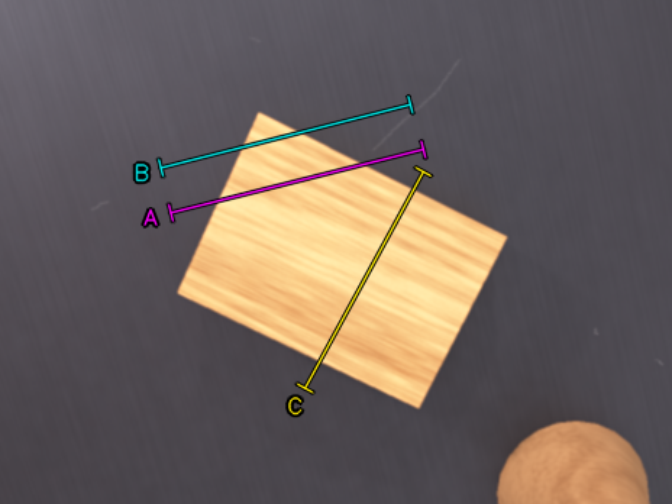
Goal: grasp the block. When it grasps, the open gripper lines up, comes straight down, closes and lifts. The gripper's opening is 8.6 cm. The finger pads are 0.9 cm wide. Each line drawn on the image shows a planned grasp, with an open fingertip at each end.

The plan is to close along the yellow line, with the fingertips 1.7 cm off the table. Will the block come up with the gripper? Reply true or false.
true
